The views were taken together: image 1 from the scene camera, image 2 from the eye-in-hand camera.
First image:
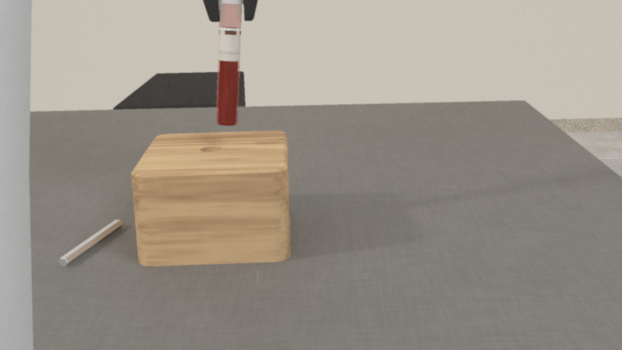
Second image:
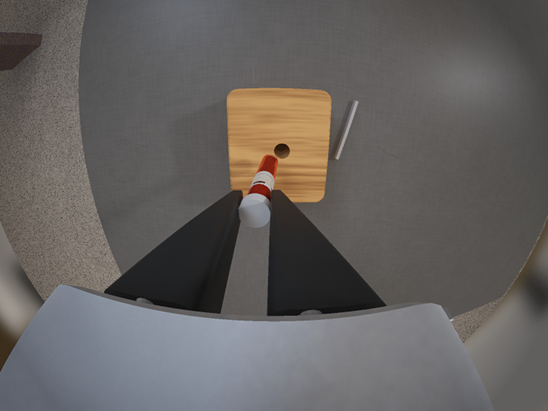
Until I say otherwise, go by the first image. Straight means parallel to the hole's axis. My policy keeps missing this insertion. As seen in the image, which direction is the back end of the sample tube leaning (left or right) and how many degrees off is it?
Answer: Right, 5 degrees

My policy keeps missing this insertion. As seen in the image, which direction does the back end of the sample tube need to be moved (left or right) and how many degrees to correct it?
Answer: Left, 5 degrees

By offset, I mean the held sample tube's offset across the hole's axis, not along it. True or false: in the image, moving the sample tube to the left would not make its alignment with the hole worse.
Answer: True

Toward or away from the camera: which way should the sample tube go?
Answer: Toward the camera

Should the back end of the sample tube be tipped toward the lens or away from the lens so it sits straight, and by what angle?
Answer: Toward the lens, 4°

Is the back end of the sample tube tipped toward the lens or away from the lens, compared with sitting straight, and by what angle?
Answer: Away from the lens, 4°
